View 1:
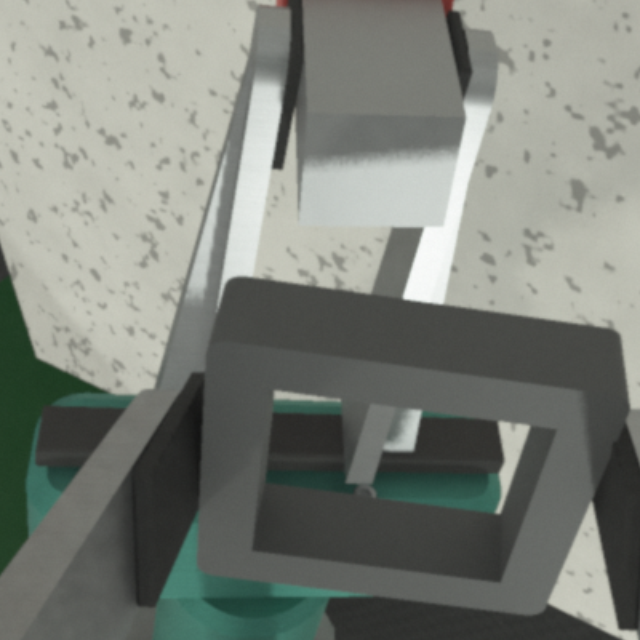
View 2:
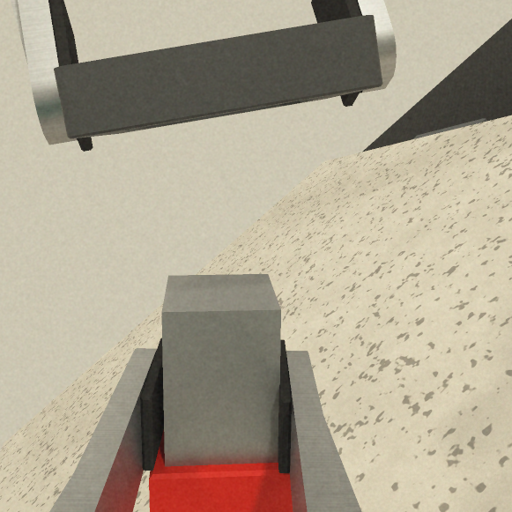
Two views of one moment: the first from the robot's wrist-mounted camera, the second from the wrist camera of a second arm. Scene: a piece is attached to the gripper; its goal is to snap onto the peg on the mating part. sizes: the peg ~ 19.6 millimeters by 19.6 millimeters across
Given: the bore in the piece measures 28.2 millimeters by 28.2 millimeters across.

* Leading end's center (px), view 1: (399, 425)
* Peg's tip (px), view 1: (379, 173)
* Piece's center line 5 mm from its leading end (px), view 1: (396, 463)
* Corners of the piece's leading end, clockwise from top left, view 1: (225, 271), (625, 328), (538, 548), (211, 505)
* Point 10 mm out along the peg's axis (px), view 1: (386, 230)
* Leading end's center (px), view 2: (224, 114)
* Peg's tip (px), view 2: (219, 291)
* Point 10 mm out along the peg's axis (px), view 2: (219, 237)
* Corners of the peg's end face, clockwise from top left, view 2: (168, 275), (268, 273), (281, 309), (161, 312)
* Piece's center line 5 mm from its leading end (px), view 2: (219, 82)
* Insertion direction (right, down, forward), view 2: [0.00, 0.99, 0.17]
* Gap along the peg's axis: 31.8 mm
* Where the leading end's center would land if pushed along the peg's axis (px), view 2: (224, 307)
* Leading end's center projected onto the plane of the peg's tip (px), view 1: (377, 218)
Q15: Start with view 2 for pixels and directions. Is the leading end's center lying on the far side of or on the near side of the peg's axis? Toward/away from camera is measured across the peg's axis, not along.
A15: Near side
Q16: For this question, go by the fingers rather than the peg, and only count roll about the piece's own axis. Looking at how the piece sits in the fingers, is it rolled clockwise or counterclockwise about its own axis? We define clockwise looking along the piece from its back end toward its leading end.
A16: Clockwise
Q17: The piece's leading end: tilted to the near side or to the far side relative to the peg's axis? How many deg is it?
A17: Near side, 3°
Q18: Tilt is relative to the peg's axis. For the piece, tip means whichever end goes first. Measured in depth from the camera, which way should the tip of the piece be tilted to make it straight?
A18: Away from the camera
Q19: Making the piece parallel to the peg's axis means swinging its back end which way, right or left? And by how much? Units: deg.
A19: Right, 10°
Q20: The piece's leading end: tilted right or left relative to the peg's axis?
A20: Right
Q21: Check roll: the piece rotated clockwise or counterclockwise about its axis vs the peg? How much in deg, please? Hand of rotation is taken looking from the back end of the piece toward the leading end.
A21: Clockwise, 1°
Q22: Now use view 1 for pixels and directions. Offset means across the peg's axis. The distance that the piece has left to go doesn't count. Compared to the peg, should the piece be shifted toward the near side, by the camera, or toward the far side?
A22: Toward the near side, 8.2 mm.
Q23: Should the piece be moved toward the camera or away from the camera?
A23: toward the camera
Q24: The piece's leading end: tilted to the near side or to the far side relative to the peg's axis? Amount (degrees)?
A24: Far side, 5°
